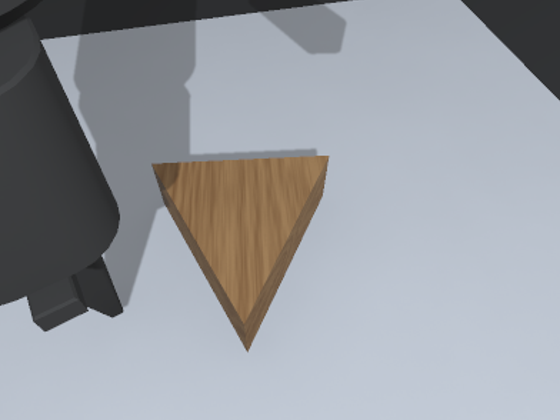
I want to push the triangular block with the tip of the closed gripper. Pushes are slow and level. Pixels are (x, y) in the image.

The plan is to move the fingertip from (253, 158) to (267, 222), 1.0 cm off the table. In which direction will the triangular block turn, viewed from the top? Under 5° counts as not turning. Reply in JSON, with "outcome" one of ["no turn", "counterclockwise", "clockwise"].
{"outcome": "clockwise"}
